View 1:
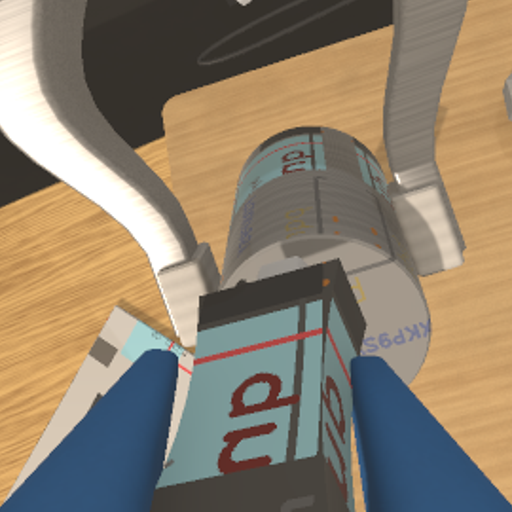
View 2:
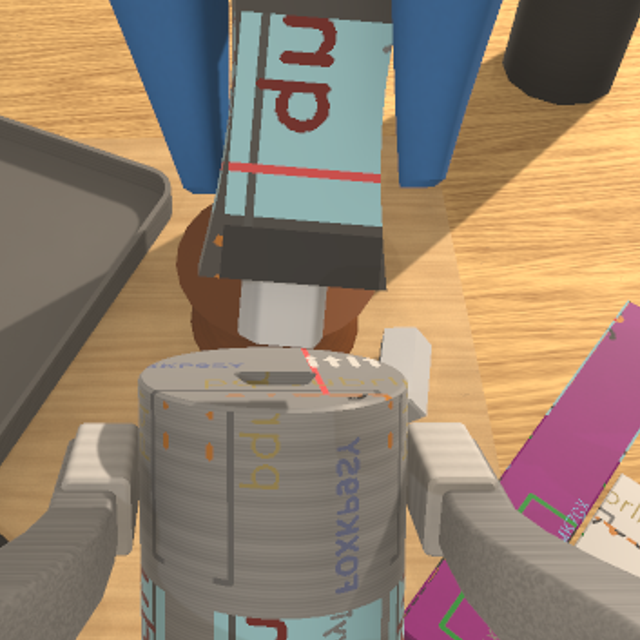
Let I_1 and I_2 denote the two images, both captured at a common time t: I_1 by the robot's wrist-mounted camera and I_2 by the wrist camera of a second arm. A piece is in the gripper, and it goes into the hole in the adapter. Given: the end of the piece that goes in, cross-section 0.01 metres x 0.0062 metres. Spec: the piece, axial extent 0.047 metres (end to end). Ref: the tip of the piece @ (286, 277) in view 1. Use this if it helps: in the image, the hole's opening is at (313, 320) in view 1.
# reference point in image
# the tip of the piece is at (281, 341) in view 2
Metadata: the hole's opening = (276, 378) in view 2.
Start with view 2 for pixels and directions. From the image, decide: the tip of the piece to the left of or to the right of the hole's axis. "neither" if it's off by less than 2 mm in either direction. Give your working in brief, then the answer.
Tip at (281, 341), hole at (276, 378)
Gap along the axis ≈ 7.6 mm
Pushed straight in, it lands at (281, 406)
Its miss has a component of 5.4 px to the right
Scale that way ≈ 8.14 px/mm
Offset = 5.4 / 8.14 = 0.7 mm
So: neither
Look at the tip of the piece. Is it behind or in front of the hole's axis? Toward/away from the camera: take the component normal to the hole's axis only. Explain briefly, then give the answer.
View 2: tip at (281, 341), hole at (276, 378)
View 1: tip at (286, 277), hole at (313, 320)
Let g be the gap along the axis, d the offset away from view 2's camera, and s the offset to the right in view 2
s ≈ 0.7 mm
In view 2 it looks 4.2 mm out along the axis: 0.97 g + 0.23 d = 4.2
In view 1 it looks -5.9 mm out along the axis: 0.6 g + 0.78 d + 0.17 s = -5.9
Solving: g = 7.5 mm, d = -13.5 mm
So: In front
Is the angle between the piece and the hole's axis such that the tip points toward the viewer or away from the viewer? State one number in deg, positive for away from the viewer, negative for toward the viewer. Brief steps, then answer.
Tip at (281, 341)
30 mm back along its center line: (305, 77)
If it were straight, that would be at (282, 76)
The difference has a component of 0.4 px away from the viewer
At about 0.95 px/mm, that's 0.4 / 0.95 = 0.4 mm
Its tail end leans asin(0.4 / 30) = 1° that way, so its tip points toward the viewer
So: -1
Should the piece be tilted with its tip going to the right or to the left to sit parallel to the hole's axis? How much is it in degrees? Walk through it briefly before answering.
Tip at (281, 341)
30 mm back along its center line: (305, 77)
If it were straight, that would be at (282, 76)
The difference has a component of 23.3 px to the right
At about 9.0 px/mm, that's 23.3 / 9.0 = 2.6 mm
Its tail end leans asin(2.6 / 30) = 5° that way, so its tip points to the left
So: 5° right
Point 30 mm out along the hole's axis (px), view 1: (322, 483)
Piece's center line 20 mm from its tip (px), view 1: (272, 380)
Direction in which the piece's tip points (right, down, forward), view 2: [-0.08, 0.99, 0.09]
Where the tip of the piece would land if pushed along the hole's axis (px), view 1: (286, 249)
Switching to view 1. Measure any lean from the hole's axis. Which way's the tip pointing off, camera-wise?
Toward the camera.
